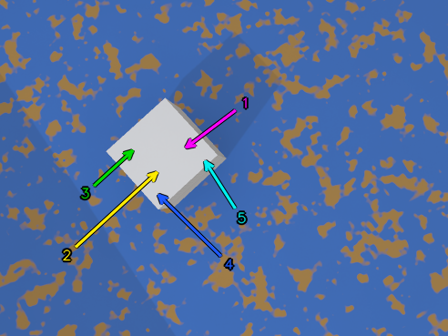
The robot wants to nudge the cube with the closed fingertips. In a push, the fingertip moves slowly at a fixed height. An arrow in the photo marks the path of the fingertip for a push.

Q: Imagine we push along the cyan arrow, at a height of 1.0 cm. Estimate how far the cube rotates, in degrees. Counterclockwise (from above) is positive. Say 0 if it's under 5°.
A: 14
